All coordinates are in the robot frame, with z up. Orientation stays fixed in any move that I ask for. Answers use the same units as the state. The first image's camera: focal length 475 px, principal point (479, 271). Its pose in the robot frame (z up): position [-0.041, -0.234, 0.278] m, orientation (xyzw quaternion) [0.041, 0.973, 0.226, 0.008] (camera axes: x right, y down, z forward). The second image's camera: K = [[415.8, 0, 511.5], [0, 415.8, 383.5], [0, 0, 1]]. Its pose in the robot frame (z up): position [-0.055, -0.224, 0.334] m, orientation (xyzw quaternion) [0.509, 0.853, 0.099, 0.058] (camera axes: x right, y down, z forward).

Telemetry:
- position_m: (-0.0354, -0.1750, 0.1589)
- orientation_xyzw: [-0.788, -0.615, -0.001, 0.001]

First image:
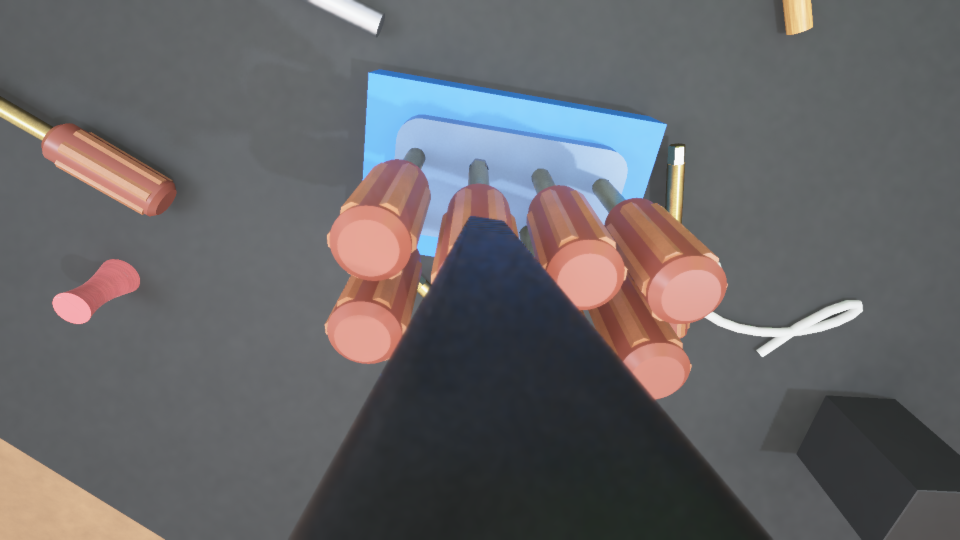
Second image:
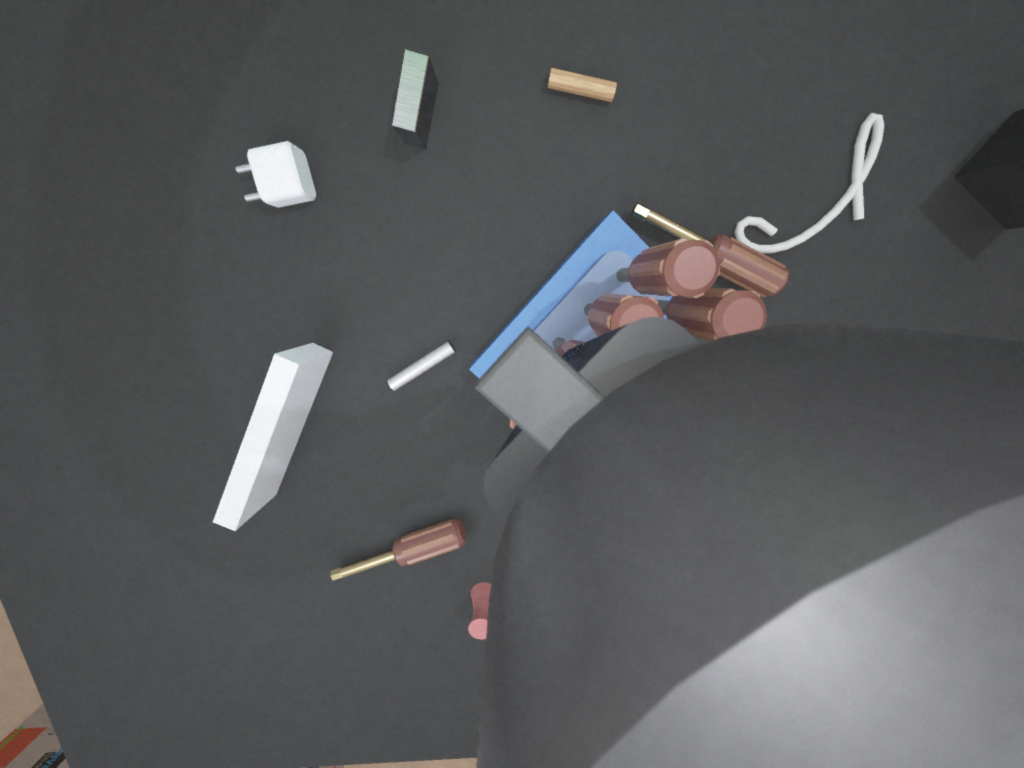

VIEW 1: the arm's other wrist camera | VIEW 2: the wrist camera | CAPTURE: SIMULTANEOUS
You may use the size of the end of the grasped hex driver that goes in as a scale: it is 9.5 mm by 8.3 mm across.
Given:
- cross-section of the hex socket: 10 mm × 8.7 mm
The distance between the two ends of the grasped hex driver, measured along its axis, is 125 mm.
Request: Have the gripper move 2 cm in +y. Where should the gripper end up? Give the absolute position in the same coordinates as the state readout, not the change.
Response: (-0.0354, -0.1550, 0.1589)

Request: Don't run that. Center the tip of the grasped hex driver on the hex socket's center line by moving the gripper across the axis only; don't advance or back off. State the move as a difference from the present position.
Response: (-0.0001, 0.0001, 0.0000)

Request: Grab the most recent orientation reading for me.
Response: [-0.788, -0.615, -0.001, 0.001]
